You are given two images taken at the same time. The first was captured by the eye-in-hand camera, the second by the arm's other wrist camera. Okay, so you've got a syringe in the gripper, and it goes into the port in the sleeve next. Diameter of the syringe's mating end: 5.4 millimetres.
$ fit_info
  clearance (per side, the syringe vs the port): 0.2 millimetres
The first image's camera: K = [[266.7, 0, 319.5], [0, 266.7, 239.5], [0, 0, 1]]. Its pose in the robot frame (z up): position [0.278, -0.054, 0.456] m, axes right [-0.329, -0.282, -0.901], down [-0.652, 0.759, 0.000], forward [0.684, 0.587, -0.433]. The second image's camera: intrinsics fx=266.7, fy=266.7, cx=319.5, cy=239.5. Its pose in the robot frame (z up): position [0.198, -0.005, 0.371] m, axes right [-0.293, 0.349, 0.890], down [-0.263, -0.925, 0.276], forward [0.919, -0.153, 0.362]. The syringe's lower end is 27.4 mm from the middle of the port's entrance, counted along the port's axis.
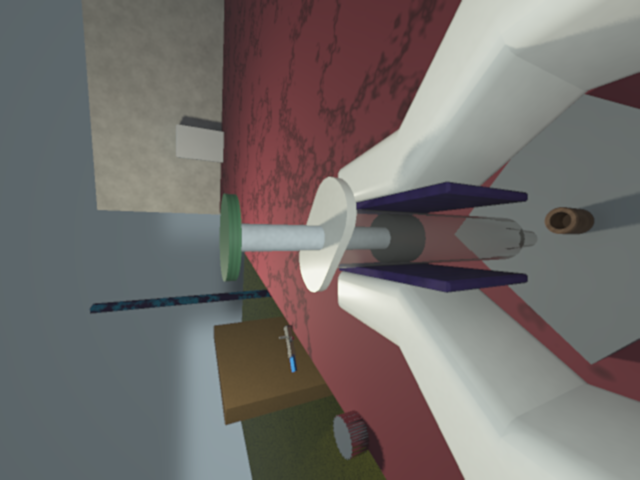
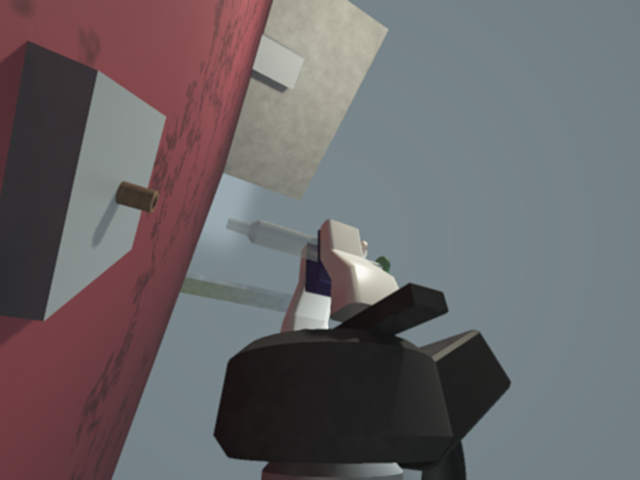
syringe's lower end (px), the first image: (528, 238)
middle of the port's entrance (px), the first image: (560, 220)
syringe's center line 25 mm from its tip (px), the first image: (465, 238)
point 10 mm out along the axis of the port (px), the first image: (543, 219)
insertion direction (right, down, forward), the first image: [0.90, 0.00, 0.43]
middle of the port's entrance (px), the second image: (154, 202)
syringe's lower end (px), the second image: (227, 223)
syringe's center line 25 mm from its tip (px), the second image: (285, 240)
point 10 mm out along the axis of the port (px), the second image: (182, 210)
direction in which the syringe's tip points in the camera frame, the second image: [-0.89, -0.28, -0.36]
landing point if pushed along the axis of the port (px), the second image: (150, 200)
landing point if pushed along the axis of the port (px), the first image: (577, 238)
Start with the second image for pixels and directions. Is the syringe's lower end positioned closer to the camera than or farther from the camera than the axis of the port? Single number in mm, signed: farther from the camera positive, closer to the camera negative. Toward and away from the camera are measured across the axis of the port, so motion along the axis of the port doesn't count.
-7.4
